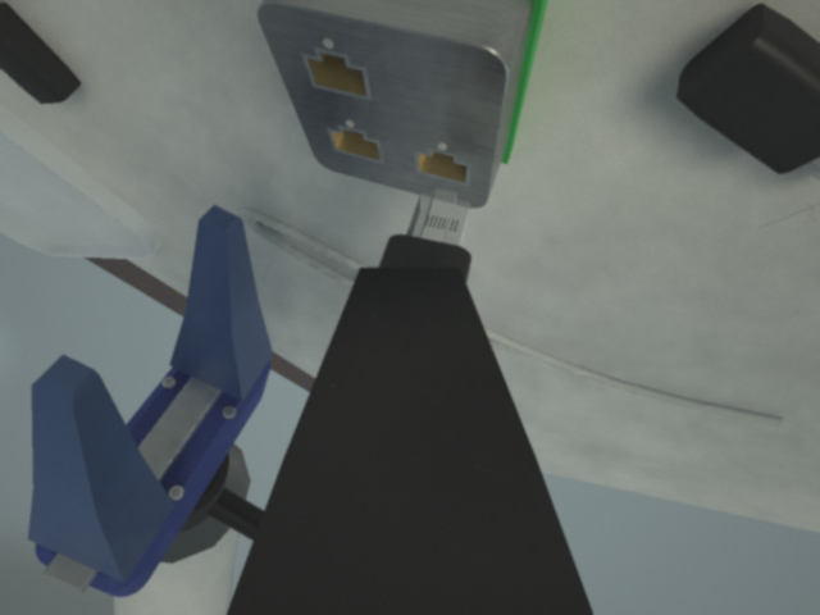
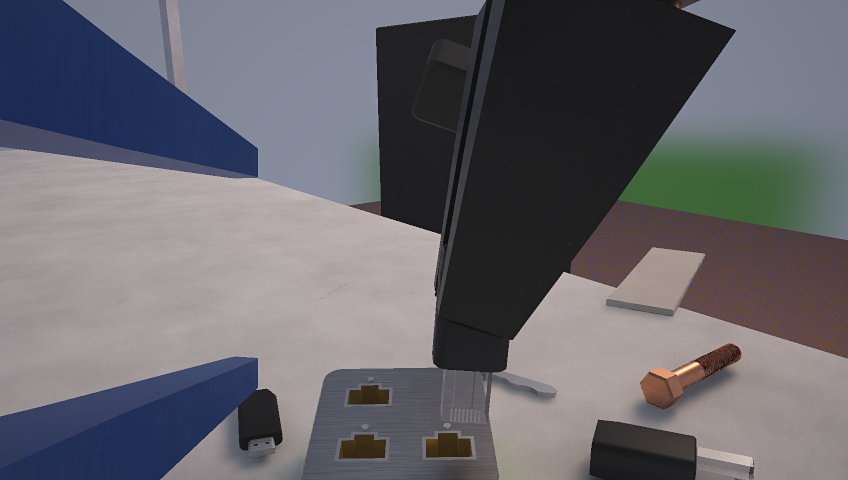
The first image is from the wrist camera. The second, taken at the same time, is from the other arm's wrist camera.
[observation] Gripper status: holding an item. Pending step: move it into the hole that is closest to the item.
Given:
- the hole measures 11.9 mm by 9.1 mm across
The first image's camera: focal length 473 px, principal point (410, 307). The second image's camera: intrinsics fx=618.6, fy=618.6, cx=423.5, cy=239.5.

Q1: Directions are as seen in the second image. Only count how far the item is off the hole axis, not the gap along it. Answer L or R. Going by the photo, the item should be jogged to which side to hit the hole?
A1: L
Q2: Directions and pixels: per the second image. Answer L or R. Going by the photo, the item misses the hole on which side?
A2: R
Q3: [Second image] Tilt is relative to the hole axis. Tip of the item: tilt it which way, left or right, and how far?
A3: 4° to the right
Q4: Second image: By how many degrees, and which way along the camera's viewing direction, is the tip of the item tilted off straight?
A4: 13° toward the camera
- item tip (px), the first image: (444, 206)
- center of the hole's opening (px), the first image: (442, 168)
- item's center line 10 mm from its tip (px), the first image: (434, 239)
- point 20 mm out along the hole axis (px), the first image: (415, 240)
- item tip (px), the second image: (463, 417)
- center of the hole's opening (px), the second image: (448, 447)
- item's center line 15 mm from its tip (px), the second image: (468, 362)
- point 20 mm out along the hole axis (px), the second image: (449, 384)
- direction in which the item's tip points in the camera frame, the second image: [-0.07, 0.98, 0.18]
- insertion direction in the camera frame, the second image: [0.01, 0.92, 0.39]
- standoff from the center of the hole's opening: 10 mm
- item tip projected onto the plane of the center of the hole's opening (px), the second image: (462, 447)
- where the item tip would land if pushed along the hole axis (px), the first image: (457, 172)
